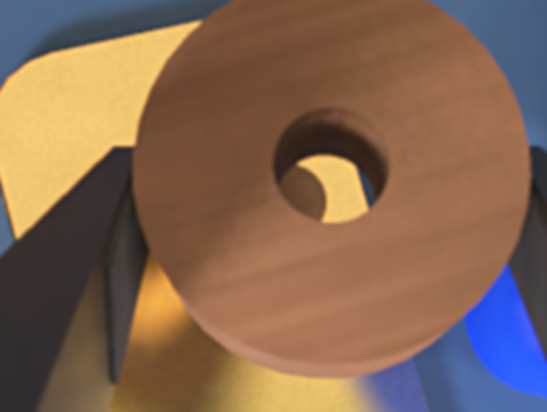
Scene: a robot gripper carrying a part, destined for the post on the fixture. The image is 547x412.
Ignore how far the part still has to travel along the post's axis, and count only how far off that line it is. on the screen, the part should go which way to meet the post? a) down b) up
b

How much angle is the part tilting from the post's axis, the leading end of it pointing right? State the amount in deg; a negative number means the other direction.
14
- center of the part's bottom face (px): [324, 205]
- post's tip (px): [292, 199]
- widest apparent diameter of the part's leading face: 343 px
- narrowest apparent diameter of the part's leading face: 335 px
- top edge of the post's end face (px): [292, 164]
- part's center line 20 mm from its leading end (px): [330, 167]
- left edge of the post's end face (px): [256, 198]
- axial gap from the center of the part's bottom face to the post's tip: 4.4 mm
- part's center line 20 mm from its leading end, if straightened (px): [381, 168]
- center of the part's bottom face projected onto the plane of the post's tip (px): [314, 212]
